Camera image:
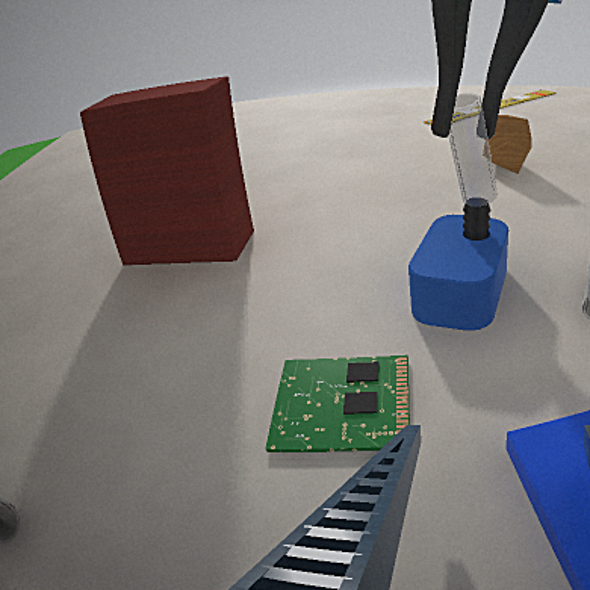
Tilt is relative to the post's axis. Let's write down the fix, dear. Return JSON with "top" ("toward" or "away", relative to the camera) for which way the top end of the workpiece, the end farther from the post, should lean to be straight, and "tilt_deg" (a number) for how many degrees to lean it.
{"top": "away", "tilt_deg": 9}

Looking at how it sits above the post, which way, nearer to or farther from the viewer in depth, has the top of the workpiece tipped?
Toward the viewer

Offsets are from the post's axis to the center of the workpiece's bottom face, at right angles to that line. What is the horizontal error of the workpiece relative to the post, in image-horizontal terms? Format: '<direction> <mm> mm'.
right 1.2 mm

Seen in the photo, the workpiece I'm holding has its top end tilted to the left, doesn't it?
Yes

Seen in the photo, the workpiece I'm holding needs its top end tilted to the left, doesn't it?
No
